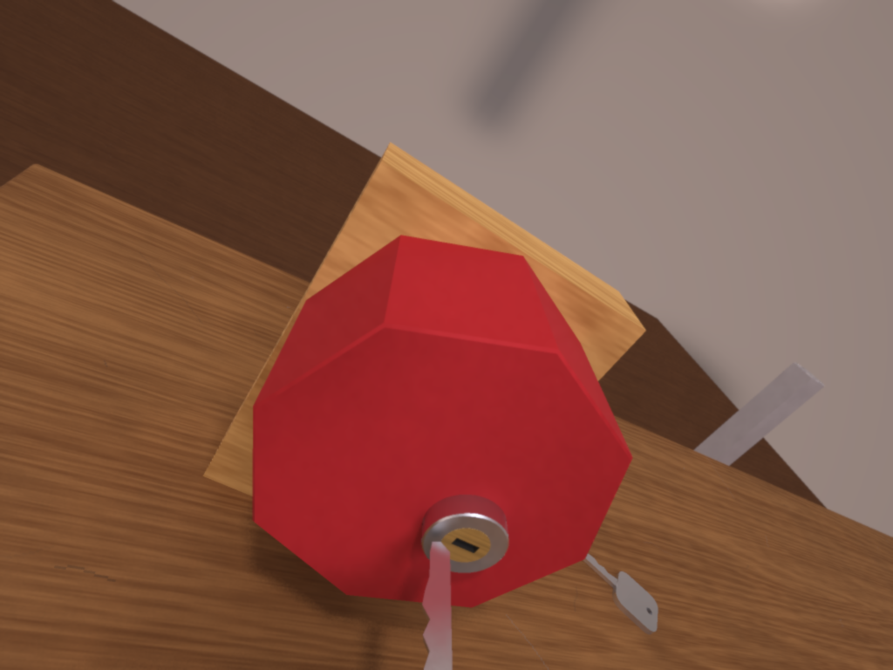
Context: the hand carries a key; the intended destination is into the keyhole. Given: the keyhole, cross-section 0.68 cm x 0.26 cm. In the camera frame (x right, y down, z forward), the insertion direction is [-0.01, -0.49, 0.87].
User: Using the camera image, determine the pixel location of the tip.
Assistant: [436, 544]
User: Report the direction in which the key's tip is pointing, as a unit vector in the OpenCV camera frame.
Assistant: [-0.01, -0.49, 0.87]
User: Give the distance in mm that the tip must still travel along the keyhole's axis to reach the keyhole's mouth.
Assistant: 1.7 mm
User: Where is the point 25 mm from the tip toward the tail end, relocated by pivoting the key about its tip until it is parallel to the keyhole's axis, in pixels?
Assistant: [435, 649]
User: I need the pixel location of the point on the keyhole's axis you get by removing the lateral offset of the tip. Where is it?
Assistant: [465, 551]
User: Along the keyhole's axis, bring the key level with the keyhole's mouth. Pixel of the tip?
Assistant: [436, 538]
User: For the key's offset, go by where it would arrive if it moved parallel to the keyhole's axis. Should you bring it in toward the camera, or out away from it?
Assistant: Out away from it
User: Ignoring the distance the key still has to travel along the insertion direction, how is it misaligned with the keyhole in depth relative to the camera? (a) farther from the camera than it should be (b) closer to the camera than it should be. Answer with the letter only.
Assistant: b
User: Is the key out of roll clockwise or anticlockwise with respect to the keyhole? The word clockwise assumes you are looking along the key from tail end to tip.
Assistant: Anticlockwise
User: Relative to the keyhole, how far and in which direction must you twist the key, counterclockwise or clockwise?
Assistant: Twist it 32.1° clockwise.
